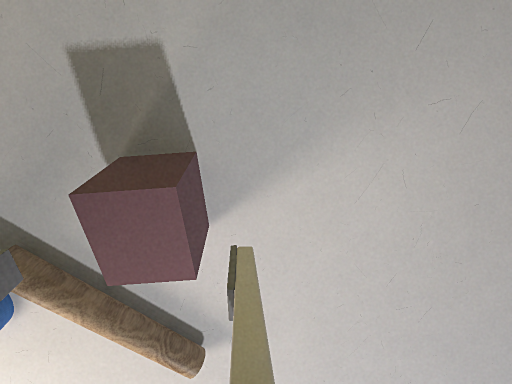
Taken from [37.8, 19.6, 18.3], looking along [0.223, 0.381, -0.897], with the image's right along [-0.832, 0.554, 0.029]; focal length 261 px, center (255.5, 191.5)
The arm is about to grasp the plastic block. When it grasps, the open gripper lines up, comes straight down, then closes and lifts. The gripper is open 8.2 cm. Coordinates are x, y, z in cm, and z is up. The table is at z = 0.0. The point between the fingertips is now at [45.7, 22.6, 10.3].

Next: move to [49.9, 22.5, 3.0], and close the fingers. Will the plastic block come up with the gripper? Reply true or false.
false
